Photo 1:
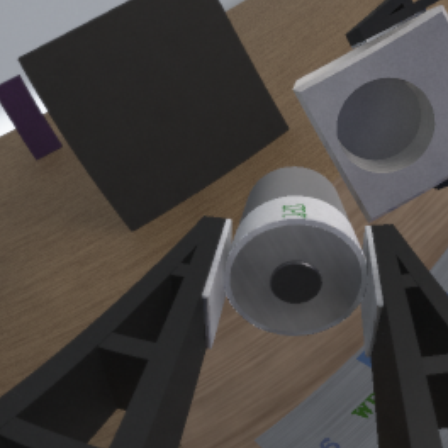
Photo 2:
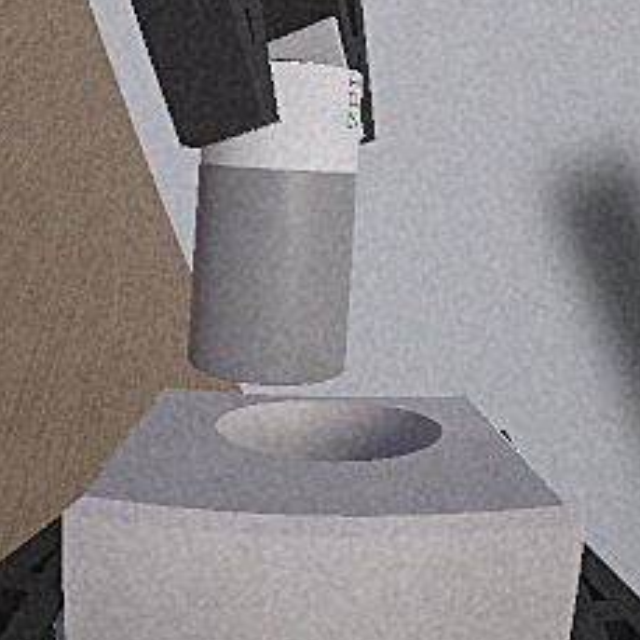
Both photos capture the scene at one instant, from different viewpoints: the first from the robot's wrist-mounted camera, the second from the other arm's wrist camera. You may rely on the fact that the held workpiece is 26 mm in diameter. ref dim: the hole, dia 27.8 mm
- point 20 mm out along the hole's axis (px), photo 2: x=336, y=273
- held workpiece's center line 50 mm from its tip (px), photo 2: x=284, y=69
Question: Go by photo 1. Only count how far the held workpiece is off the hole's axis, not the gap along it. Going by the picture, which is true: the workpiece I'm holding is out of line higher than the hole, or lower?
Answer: lower
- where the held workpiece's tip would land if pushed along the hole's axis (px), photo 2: x=265, y=369
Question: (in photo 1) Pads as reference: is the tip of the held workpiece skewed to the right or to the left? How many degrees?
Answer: left, 2°
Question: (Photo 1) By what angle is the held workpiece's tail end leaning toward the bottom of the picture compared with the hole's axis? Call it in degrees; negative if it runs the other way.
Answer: -3
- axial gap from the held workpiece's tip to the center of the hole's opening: 0.9 mm
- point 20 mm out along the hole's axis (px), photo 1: x=400, y=138
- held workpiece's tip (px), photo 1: x=293, y=209
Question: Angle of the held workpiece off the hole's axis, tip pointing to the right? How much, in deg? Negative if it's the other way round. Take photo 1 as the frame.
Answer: -2
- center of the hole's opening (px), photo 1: x=386, y=126
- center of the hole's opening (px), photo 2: x=329, y=427
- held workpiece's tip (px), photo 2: x=265, y=365
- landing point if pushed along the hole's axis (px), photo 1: x=293, y=208
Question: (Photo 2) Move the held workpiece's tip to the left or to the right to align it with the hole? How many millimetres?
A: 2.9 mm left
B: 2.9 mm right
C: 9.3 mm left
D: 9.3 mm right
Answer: D
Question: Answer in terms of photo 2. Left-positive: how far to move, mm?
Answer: -9.3 mm
